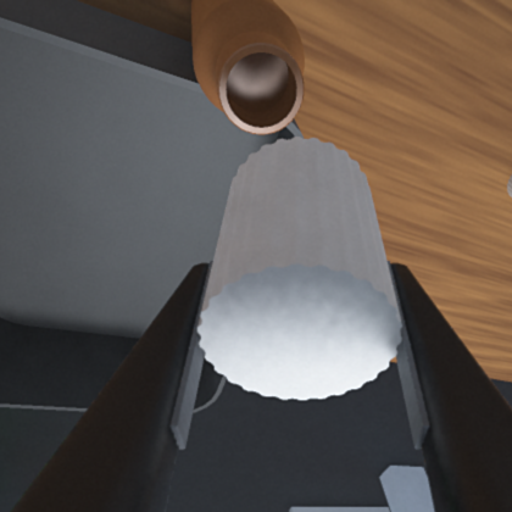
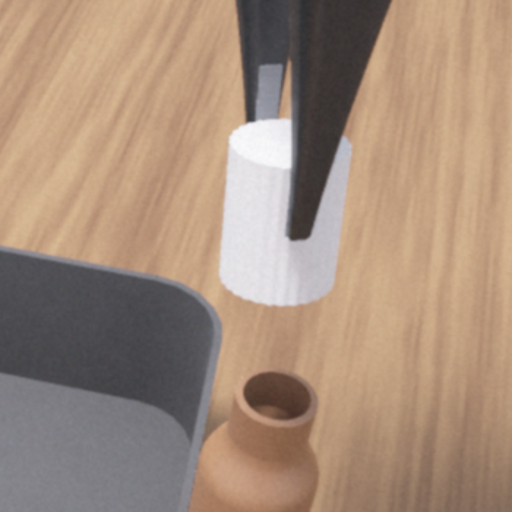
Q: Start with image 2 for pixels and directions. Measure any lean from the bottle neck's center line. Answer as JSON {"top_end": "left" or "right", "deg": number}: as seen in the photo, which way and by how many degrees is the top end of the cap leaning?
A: {"top_end": "left", "deg": 6}

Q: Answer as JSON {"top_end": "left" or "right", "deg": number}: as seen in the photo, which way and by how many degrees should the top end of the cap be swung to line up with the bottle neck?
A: {"top_end": "right", "deg": 6}

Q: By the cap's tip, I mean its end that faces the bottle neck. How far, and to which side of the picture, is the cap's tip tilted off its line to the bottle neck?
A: 6° to the right

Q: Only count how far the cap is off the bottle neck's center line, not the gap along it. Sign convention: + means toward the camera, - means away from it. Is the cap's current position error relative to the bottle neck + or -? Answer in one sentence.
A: The error is +.

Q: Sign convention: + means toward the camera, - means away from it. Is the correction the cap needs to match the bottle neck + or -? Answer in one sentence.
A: The correction is -.

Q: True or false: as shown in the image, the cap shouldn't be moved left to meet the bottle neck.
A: True

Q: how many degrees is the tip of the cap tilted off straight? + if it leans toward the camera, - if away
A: +9°

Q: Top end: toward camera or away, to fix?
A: toward

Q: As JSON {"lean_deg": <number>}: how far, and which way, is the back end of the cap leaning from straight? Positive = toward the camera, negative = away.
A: {"lean_deg": -9}
